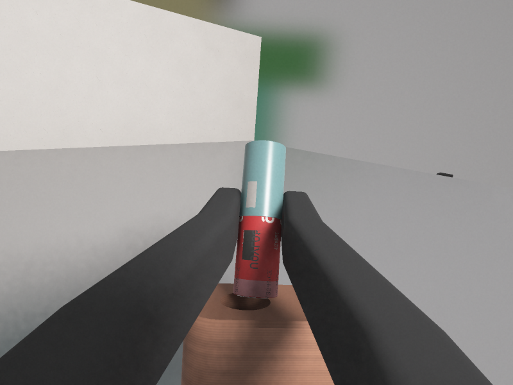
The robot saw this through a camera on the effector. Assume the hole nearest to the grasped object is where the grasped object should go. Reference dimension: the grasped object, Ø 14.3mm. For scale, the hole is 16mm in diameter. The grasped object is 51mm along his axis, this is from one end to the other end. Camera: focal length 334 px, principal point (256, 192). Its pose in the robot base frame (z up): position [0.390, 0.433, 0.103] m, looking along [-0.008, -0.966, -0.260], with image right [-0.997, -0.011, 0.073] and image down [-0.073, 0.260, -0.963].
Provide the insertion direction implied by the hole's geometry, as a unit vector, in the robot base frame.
[-0.02, 0.24, -0.97]
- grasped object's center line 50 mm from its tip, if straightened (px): (263, 139)
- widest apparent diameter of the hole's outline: 50 px
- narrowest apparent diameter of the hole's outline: 18 px
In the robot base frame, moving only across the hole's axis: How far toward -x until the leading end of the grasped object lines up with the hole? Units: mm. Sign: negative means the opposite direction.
-3.1
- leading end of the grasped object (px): (255, 295)
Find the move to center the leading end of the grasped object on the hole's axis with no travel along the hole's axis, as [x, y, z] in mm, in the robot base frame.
[3.1, 1.2, 0.2]
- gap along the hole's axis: 1.5 mm
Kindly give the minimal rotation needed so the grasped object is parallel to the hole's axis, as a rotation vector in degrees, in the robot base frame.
[-12, 1, 1]
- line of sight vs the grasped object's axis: 83°
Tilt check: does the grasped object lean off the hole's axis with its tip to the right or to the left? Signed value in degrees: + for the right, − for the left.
-1
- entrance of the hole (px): (245, 300)
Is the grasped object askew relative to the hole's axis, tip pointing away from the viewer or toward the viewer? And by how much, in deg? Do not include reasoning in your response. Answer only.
toward, 12°
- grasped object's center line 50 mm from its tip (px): (265, 146)
